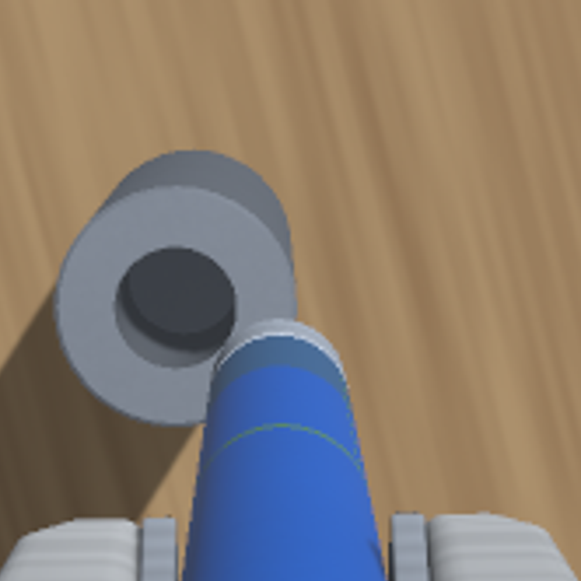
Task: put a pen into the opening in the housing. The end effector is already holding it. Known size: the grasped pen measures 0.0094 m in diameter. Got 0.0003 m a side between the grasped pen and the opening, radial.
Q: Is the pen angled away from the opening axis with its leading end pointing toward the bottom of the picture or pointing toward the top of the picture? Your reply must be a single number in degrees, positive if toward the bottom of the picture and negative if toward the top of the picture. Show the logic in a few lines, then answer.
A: Leading end at [278, 383]
50 mm back along its center line: [282, 532]
If it were straight, that would be at [282, 532]
The difference has a component of 0.0 px toward the bottom of the picture
At about 19.43 px/mm, that's 0.0 / 19.43 = 0.0 mm
Its tail end leans asin(0.0 / 50) = 0° that way
=> 0
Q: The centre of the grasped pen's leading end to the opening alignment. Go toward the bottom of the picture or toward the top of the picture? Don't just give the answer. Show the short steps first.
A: Leading end at [278, 383], opening at [175, 307]
Gap along the axis ≈ 29.5 mm
Pushed straight in, it lands at [276, 329]
Its miss has a component of 22.0 px toward the bottom of the picture
Scale that way ≈ 12.18 px/mm
Offset = 22.0 / 12.18 = 1.8 mm
=> Up
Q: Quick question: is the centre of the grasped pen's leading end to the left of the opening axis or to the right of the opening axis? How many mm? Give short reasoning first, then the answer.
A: Leading end at [278, 383], opening at [175, 307]
Gap along the axis ≈ 29.5 mm
Pushed straight in, it lands at [276, 329]
Its miss has a component of 101.0 px to the right
Scale that way ≈ 12.28 px/mm
Offset = 101.0 / 12.28 = 8.2 mm
=> Right, 8.2 mm
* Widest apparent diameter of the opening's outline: 123 px
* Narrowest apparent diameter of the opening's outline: 121 px
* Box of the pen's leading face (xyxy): [225, 331, 330, 435]
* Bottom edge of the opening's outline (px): [176, 368]
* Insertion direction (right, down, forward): [-0.03, -0.11, 0.99]
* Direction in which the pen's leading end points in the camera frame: [-0.03, -0.11, 0.99]
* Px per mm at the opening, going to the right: 12.3
